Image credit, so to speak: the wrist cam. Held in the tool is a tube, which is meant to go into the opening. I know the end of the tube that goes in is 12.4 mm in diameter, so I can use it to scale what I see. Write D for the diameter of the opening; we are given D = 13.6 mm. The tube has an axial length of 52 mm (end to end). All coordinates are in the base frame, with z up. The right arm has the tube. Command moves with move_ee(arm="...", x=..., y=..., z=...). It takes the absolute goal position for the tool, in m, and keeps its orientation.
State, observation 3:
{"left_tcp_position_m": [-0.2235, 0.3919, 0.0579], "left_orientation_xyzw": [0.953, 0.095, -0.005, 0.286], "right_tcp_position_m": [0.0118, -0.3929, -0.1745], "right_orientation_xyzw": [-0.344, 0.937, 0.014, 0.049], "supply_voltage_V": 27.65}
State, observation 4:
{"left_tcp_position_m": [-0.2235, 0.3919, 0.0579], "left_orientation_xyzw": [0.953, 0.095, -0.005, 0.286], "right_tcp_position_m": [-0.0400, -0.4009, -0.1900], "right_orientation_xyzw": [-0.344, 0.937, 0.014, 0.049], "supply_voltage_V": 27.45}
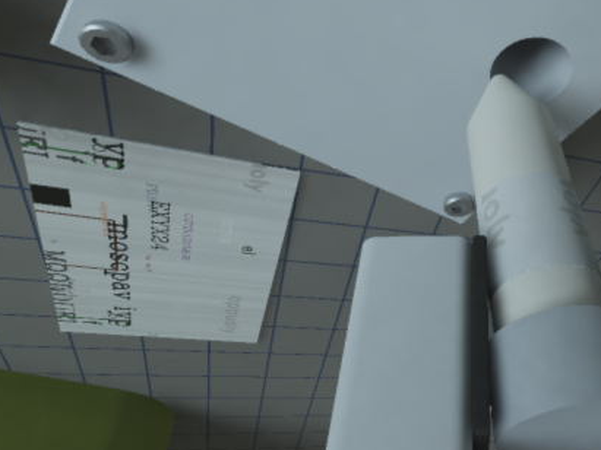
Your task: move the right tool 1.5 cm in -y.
move_ee(arm="right", x=-0.0400, y=-0.4159, z=-0.1900)

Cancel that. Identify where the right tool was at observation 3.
[0.0118, -0.3929, -0.1745]

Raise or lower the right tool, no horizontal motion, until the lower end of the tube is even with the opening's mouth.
move_ee(arm="right", x=-0.0400, y=-0.4009, z=-0.1923)
